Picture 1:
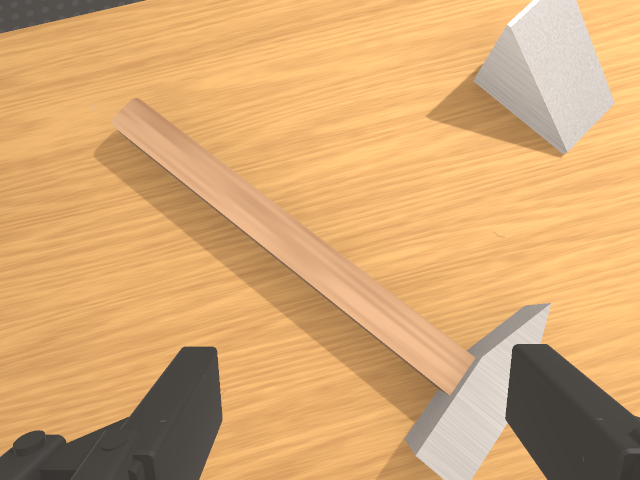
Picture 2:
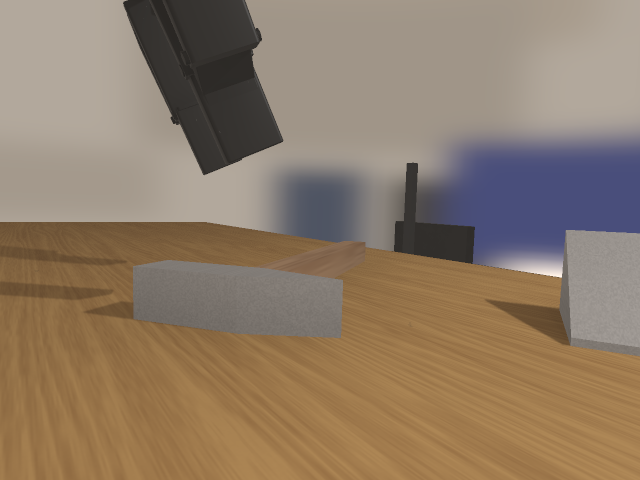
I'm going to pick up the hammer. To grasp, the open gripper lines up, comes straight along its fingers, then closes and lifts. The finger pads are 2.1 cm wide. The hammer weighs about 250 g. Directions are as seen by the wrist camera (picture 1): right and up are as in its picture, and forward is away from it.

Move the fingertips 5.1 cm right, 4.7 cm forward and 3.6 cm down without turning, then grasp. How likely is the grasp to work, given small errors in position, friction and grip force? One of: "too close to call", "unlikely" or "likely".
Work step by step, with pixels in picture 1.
Open fingertips: (377, 427) and (575, 426)
Their height above the table: 1.1 cm
Way in: clear.
The fingers overlap it by 1.5 cm from their tips.
Width at the pads: 3.8 cm
Once gripped, the pads press on it head-on.
Weight: about 250 g
Center of mass: (445, 371)
The pads can hold that.
Answer: likely

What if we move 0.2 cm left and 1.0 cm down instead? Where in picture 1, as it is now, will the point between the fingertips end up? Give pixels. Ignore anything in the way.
(357, 418)

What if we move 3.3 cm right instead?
(481, 384)

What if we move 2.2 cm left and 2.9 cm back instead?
(271, 439)
